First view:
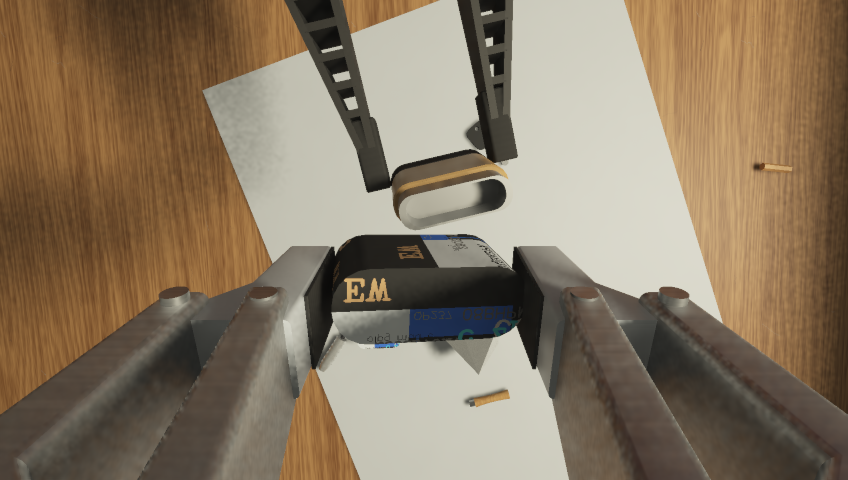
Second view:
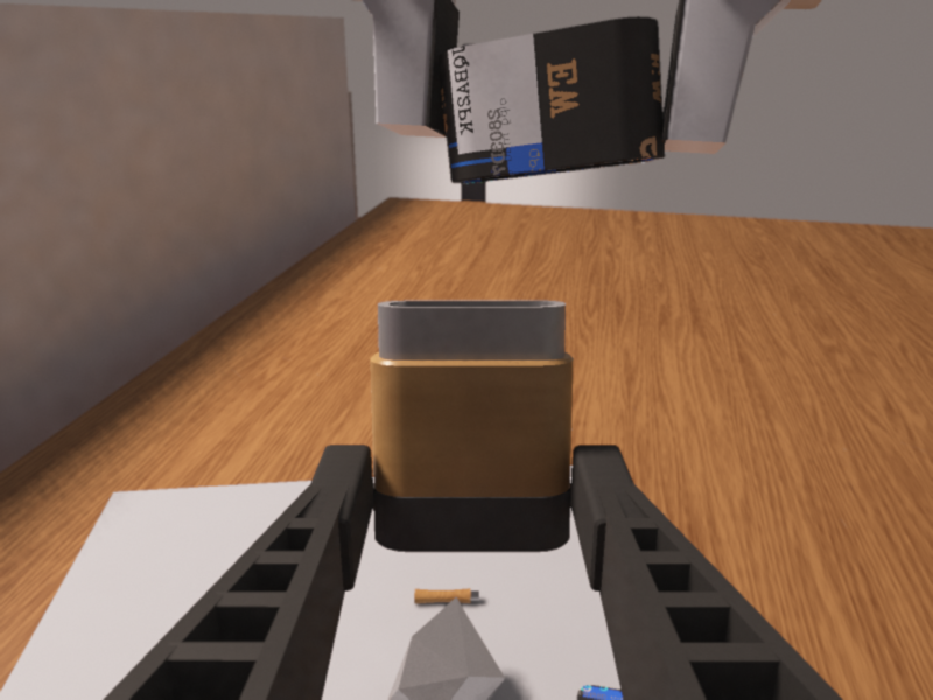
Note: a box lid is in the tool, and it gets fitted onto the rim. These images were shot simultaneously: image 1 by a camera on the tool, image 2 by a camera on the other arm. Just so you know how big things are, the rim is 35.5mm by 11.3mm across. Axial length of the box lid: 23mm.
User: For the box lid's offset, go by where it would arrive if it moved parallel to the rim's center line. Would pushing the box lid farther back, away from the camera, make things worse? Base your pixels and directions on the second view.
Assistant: Yes
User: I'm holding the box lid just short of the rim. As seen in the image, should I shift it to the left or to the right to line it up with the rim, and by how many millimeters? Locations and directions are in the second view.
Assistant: To the left, 15.6 mm
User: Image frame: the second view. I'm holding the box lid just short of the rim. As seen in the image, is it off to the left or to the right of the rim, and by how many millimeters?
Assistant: To the right, 15.6 mm
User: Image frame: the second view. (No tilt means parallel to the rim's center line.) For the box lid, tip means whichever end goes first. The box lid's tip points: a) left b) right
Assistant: b
